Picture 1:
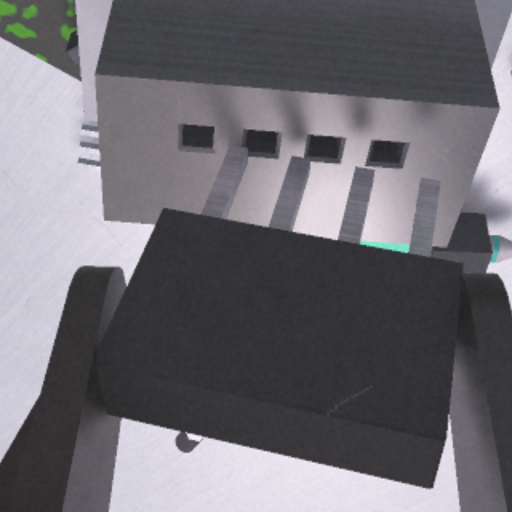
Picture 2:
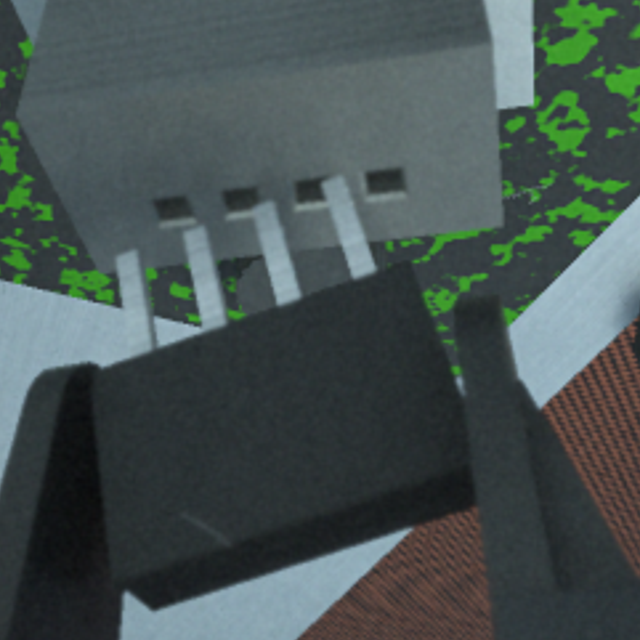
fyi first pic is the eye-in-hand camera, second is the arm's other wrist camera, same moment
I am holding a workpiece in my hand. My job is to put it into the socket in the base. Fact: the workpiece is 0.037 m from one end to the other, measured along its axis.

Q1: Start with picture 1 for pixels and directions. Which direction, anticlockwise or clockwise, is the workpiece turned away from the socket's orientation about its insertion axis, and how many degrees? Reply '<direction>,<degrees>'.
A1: anticlockwise,5
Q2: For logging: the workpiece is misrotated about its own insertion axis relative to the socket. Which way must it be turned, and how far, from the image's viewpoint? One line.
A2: clockwise 5 degrees
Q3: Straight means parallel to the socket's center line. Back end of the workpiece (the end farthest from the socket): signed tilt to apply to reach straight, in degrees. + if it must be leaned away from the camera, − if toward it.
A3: 5°
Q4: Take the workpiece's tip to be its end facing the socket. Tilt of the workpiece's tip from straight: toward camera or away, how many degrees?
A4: Away, 5°
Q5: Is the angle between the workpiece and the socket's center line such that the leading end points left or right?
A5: Right
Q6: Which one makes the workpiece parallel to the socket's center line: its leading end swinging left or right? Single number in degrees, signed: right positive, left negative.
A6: -12
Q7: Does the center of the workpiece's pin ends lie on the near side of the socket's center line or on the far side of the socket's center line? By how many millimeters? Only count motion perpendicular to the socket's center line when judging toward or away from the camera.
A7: Far side, 1 mm
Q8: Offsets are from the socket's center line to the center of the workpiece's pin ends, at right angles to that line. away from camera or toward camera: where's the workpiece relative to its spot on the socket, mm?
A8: away from camera, 1 mm
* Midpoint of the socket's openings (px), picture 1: (292, 146)
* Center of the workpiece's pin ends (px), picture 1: (332, 169)
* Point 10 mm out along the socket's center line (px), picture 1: (292, 207)
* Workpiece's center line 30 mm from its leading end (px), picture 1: (278, 368)
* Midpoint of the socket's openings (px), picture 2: (276, 198)
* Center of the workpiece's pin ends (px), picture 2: (230, 222)
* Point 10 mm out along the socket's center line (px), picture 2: (275, 269)
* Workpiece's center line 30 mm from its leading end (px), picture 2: (292, 471)
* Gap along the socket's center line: 3 mm
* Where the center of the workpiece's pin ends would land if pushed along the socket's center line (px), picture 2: (232, 202)
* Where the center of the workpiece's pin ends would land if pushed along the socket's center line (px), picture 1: (331, 152)
